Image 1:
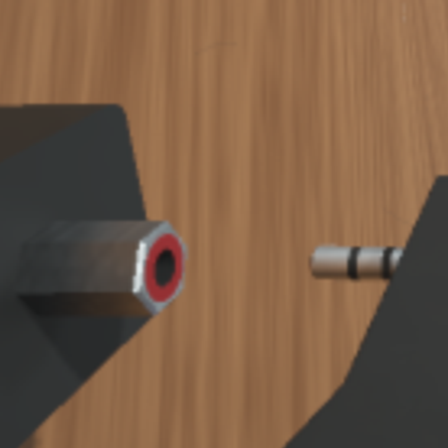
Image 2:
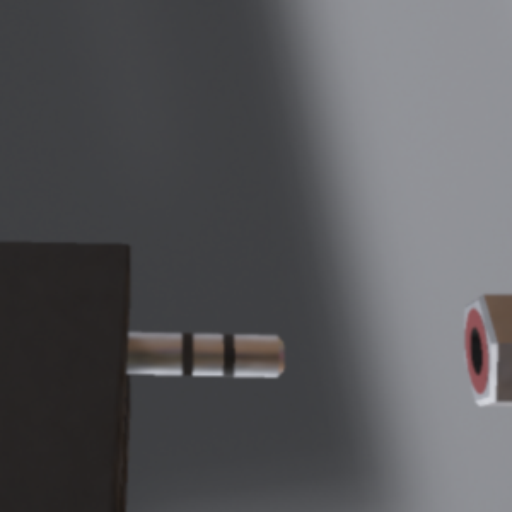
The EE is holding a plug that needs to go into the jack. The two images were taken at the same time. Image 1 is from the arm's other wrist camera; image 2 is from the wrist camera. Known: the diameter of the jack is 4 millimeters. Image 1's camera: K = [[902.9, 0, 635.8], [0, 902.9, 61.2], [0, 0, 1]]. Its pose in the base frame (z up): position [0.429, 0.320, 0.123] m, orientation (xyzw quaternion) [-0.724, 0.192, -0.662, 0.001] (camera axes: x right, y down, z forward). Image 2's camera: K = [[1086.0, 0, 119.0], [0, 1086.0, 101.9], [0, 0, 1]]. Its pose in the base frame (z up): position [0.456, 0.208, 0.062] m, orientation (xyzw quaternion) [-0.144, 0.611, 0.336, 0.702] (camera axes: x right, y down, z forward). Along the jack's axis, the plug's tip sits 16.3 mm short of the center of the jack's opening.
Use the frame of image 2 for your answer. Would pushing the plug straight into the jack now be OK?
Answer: Yes. It's lined up and straight, so slide it straight in.
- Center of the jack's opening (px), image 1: [164, 267]
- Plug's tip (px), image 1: [313, 262]
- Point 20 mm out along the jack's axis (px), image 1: [348, 266]
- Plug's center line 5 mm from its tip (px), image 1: [360, 263]
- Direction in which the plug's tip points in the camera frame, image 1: [-1.00, -0.01, 0.04]
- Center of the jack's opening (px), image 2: [476, 350]
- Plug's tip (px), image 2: [282, 356]
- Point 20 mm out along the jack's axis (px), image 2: [240, 352]
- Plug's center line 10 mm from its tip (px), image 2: [166, 353]
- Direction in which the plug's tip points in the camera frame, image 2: [1.00, 0.01, -0.04]
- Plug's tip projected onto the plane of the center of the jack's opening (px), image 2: [475, 354]
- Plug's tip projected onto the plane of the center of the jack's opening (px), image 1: [163, 263]
